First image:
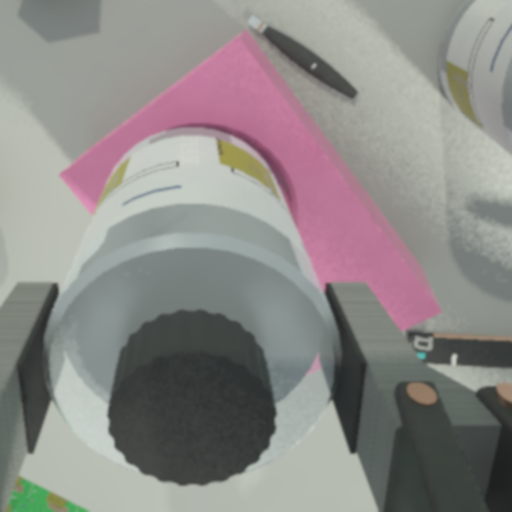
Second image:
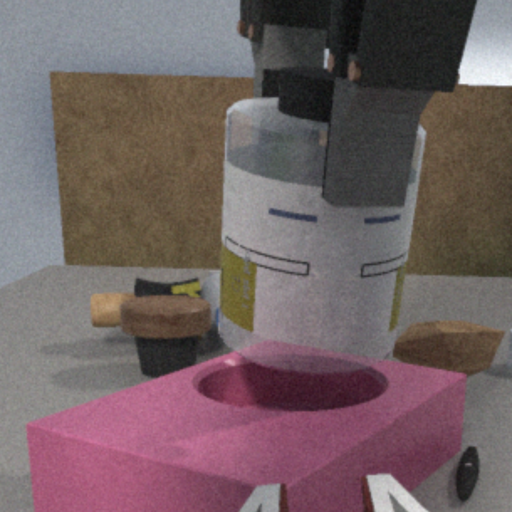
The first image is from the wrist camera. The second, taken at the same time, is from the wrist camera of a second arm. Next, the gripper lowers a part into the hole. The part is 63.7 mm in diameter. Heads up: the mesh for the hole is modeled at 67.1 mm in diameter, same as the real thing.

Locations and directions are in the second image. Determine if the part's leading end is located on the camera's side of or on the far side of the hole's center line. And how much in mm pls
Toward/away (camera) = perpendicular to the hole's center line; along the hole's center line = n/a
Far side, 4.5 mm

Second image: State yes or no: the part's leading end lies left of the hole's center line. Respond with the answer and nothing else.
No

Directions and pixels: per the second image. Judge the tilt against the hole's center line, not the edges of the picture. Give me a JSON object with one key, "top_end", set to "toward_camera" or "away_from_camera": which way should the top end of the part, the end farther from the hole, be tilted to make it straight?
{"top_end": "away_from_camera"}

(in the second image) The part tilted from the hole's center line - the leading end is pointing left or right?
Left

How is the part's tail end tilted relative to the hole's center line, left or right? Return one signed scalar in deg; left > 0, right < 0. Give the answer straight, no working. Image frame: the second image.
-4.0

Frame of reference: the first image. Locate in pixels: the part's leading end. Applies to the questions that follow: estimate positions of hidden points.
(191, 210)

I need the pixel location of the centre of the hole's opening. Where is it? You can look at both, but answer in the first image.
(204, 210)

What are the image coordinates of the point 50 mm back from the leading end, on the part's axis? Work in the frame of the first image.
(191, 294)

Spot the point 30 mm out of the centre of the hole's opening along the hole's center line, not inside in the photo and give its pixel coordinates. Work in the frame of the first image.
(190, 250)

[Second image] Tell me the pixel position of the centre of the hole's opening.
(291, 379)

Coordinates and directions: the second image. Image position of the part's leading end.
(306, 338)

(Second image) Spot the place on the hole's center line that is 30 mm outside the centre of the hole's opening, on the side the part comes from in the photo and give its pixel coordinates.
(292, 298)

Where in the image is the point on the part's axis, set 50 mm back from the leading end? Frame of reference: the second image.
(319, 201)

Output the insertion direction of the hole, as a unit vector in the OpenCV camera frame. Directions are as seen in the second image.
[-0.03, 0.95, 0.32]

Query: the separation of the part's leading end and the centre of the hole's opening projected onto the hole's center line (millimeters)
14.5 mm

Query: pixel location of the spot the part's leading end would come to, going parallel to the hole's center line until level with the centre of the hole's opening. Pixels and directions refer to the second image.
(306, 376)

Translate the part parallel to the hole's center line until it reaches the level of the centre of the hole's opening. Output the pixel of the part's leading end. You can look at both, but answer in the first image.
(198, 194)

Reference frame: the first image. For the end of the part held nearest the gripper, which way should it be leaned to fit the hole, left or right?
left
